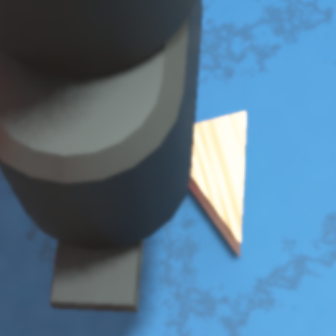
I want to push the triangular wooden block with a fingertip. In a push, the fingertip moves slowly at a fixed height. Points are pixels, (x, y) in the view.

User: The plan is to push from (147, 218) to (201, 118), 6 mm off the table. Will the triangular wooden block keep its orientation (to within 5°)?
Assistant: No.

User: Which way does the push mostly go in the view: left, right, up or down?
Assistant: up
